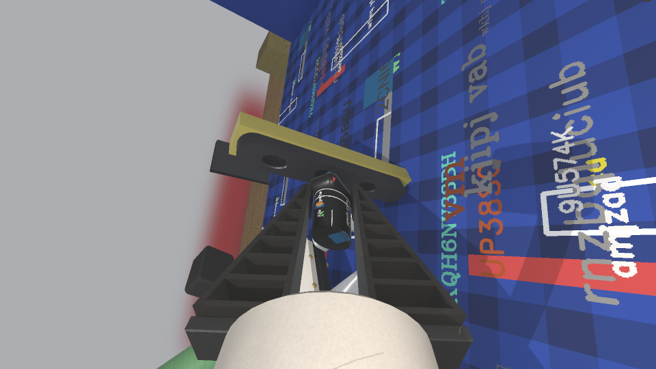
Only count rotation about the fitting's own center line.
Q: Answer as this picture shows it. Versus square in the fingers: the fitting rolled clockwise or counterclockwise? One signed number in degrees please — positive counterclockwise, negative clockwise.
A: 31
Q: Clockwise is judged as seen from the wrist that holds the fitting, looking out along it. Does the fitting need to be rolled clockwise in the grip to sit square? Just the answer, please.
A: yes
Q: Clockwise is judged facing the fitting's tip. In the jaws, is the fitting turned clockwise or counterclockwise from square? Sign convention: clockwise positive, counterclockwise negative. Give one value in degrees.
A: 31
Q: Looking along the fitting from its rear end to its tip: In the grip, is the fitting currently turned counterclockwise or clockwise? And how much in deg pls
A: 31° counterclockwise
